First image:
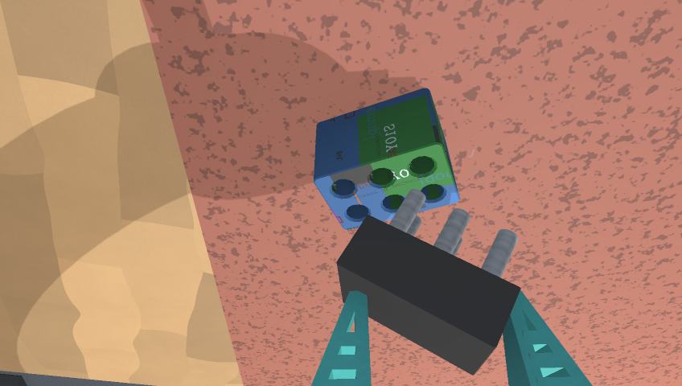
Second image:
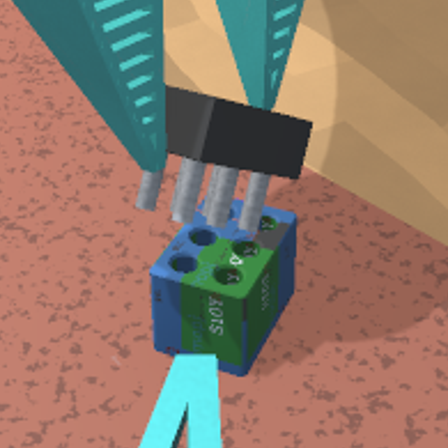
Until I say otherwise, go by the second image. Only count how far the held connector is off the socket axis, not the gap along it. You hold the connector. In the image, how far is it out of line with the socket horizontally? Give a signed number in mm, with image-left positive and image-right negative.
+7.0 mm

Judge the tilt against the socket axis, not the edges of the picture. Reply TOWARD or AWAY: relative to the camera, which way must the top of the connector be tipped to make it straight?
TOWARD

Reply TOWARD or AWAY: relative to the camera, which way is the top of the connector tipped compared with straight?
AWAY

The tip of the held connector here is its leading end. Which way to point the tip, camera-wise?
Away from the camera.

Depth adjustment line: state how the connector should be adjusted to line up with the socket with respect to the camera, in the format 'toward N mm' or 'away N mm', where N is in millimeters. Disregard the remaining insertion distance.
away 16.1 mm

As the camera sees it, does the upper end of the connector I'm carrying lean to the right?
Yes

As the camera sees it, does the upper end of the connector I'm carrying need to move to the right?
No

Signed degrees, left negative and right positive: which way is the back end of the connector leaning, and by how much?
+15°
